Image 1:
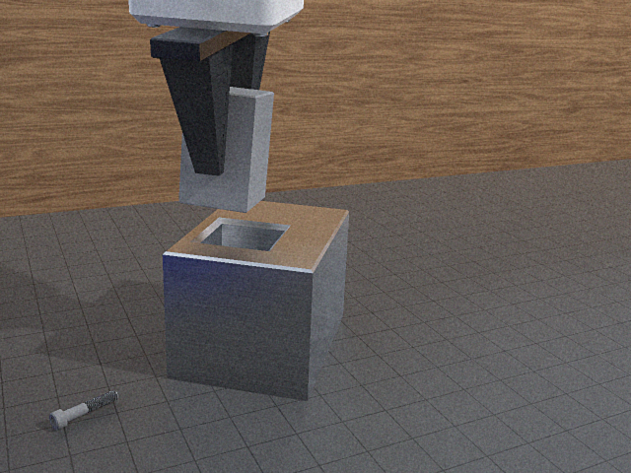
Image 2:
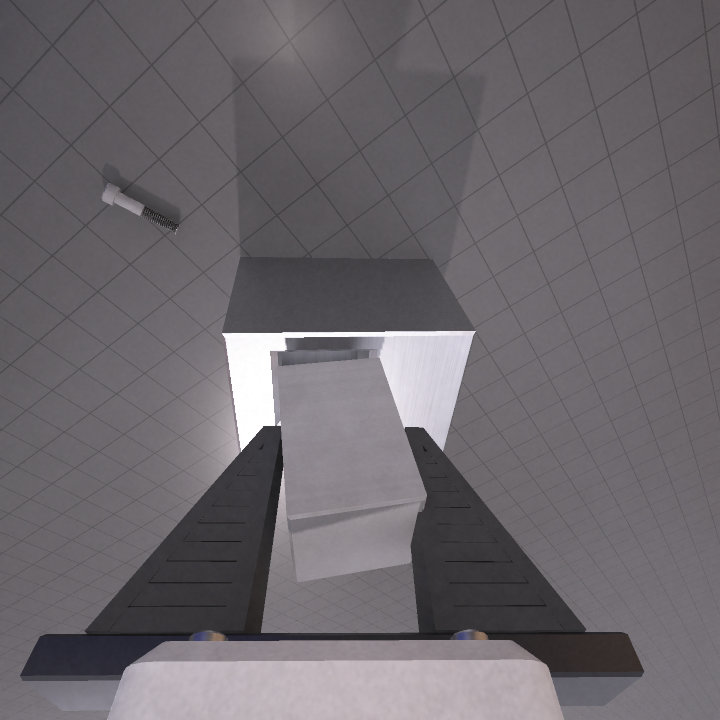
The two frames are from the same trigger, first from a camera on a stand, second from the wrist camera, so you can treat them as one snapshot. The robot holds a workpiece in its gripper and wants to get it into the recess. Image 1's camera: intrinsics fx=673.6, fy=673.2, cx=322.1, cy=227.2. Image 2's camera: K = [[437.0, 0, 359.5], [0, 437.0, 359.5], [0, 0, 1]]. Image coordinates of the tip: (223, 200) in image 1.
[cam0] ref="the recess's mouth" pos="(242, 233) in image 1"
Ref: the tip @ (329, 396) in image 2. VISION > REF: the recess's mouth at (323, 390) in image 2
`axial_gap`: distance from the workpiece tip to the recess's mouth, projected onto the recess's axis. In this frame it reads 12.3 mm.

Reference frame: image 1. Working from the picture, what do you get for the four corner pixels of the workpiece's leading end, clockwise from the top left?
(180, 203), (203, 189), (263, 198), (245, 213)

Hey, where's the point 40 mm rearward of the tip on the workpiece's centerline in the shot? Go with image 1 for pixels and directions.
(230, 98)

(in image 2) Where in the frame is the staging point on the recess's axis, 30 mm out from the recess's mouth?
(329, 466)

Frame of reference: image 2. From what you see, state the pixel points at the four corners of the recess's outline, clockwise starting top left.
(277, 356), (370, 354), (363, 420), (281, 423)

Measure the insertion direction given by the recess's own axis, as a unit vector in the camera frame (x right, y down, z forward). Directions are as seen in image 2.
[-0.12, -0.60, 0.79]

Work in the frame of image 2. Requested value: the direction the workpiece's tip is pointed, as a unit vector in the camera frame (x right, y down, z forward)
[-0.18, -0.63, 0.75]

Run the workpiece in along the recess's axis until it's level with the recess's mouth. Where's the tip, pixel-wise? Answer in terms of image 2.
(326, 369)

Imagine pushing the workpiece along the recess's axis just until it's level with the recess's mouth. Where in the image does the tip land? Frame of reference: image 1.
(223, 230)

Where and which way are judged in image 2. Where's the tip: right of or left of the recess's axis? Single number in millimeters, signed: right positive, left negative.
1.4

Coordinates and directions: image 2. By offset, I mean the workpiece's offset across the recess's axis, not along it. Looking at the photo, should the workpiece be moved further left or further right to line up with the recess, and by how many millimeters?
Further left, 1.4 mm

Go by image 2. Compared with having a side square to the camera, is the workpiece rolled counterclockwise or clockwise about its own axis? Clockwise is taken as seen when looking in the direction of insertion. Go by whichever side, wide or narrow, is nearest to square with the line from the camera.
Clockwise

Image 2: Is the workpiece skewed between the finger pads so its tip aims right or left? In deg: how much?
Left, 10°

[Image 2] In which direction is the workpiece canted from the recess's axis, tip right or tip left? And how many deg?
Left, 4°

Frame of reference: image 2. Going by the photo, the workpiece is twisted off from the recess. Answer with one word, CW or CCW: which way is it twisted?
CCW

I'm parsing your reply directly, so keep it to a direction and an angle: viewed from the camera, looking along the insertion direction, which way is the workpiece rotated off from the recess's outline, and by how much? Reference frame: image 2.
counterclockwise 2°

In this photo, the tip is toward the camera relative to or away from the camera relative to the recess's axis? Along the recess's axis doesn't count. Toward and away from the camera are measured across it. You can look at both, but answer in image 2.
Toward

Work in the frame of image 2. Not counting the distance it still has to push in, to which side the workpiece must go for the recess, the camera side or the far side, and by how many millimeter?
To the far side, 8.1 mm.

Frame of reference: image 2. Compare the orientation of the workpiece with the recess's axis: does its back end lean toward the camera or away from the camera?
Away

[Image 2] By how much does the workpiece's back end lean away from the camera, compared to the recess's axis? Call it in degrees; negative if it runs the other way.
3
